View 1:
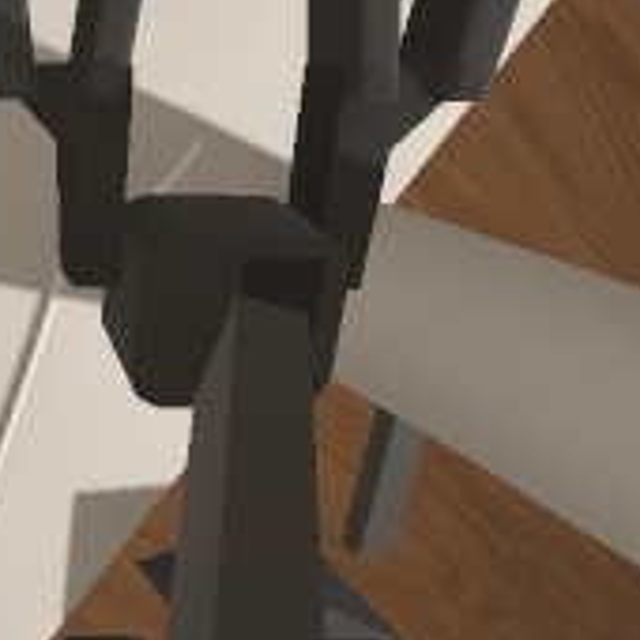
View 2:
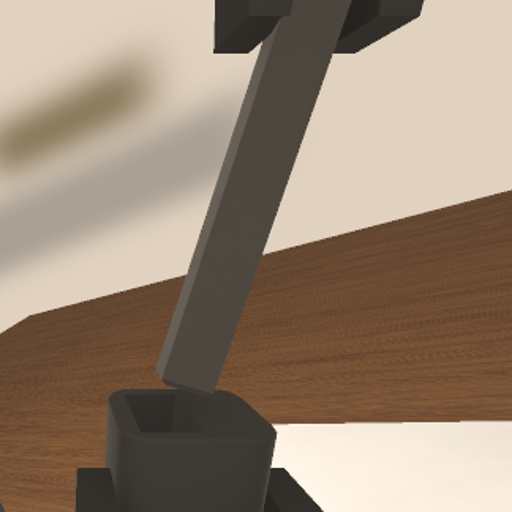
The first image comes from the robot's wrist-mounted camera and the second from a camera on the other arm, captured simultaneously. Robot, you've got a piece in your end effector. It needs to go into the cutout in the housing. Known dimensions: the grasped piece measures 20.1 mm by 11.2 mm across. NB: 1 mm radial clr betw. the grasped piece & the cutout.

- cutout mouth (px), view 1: (275, 322)
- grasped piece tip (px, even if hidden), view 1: (249, 354)
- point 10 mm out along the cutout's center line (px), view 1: (295, 344)
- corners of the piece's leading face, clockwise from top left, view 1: (242, 300), (297, 316), (256, 406), (204, 390)
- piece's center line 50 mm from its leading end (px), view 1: (241, 547)
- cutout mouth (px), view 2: (159, 411)
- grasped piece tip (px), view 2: (180, 385)
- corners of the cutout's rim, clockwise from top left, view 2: (123, 394), (175, 394), (203, 432), (140, 432)
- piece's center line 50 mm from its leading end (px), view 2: (252, 169)
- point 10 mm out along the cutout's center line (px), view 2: (163, 371)
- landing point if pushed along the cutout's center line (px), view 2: (178, 405)
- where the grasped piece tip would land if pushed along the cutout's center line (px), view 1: (240, 342)
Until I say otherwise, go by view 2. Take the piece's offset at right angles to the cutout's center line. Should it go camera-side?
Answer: Yes.
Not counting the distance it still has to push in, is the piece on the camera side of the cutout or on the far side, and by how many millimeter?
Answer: On the far side, 4.9 mm.
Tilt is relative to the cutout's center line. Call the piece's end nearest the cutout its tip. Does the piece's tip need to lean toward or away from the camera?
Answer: It needs to lean away from the camera.
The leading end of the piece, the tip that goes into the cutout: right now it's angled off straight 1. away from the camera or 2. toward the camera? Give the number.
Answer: 2
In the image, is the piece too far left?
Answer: No
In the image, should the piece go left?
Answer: Yes
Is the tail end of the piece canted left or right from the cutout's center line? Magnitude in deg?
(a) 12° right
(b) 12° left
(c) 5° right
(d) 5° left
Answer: a
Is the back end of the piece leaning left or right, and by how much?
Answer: Right, 12°
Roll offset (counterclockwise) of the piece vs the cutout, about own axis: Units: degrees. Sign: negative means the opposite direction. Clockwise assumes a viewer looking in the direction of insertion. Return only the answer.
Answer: -11
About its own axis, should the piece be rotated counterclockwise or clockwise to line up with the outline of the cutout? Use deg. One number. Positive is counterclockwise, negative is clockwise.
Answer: 11
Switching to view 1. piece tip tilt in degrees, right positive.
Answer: 16
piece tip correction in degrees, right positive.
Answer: -16
